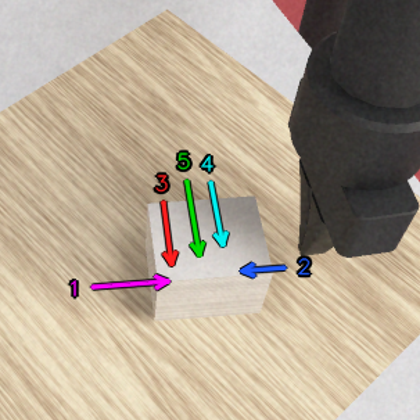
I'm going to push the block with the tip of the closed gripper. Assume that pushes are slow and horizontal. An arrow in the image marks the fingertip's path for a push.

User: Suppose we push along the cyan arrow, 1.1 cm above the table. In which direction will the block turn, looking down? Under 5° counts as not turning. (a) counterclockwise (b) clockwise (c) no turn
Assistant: b

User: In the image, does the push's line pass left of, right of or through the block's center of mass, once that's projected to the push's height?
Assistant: Right of it

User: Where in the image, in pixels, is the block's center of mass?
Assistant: (204, 259)

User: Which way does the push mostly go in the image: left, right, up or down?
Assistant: down
